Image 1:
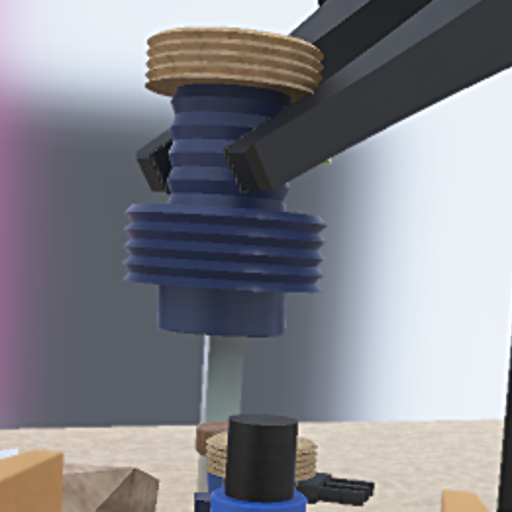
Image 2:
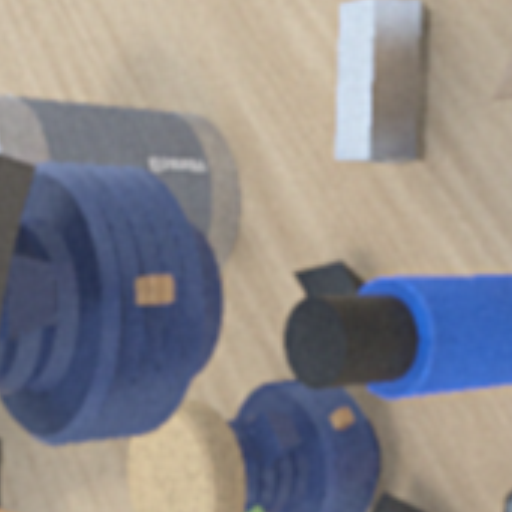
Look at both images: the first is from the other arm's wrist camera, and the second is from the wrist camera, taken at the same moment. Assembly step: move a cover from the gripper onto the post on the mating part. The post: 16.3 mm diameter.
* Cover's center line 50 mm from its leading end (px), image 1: (233, 100)
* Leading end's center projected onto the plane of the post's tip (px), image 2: (269, 297)
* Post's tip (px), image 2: (313, 342)
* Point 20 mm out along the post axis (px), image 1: (268, 334)

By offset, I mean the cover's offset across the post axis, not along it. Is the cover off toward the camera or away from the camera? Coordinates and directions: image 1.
toward the camera

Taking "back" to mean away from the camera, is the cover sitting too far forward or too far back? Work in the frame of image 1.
too far forward
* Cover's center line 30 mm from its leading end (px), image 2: (12, 305)
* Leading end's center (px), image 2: (174, 300)
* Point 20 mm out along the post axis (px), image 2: (221, 349)
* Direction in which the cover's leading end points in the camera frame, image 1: [-0.06, 0.99, 0.11]
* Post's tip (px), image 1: (263, 419)

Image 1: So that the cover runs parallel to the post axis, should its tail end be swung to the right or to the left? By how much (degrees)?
0 deg
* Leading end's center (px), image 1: (220, 330)
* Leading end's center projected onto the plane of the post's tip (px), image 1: (215, 423)
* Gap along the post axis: 20.8 mm

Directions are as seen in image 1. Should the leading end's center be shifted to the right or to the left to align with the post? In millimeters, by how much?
Right, 10.8 mm
